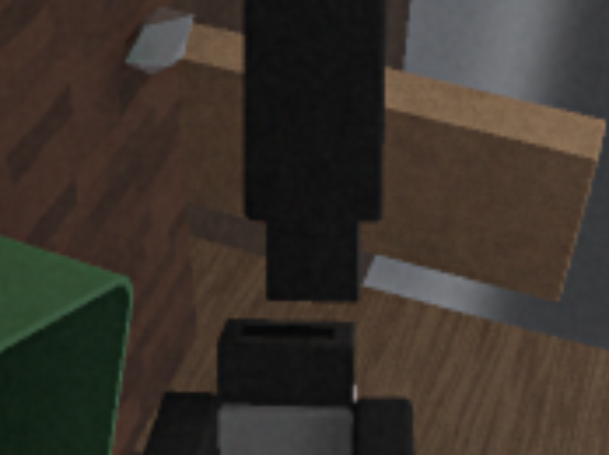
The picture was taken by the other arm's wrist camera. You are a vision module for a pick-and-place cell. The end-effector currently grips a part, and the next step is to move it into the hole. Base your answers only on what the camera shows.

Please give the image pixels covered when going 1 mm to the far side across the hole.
2.4

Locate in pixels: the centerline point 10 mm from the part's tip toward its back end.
(313, 229)

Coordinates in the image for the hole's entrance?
(287, 331)

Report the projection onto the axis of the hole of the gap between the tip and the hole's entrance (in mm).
5.2 mm

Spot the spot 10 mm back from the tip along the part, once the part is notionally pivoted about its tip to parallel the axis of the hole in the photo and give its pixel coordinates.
(313, 231)

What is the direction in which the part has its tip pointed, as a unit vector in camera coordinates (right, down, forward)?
[-0.01, 1.00, 0.07]

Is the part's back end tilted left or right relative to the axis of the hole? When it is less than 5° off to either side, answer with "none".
none

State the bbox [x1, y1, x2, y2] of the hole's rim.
[239, 324, 334, 338]

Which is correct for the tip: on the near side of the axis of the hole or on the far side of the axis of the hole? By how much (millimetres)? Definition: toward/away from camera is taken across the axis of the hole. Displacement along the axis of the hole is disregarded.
Near side, 0.8 mm

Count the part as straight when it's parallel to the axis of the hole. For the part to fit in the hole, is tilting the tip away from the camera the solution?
Yes

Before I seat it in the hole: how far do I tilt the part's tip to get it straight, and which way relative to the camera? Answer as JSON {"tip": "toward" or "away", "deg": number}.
{"tip": "away", "deg": 6}

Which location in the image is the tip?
(313, 298)

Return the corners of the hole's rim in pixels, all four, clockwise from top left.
(243, 324), (334, 326), (333, 338), (239, 336)

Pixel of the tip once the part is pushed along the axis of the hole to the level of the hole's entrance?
(313, 333)

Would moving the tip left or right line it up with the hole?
Left

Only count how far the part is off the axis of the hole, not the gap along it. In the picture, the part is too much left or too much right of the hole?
Too much right
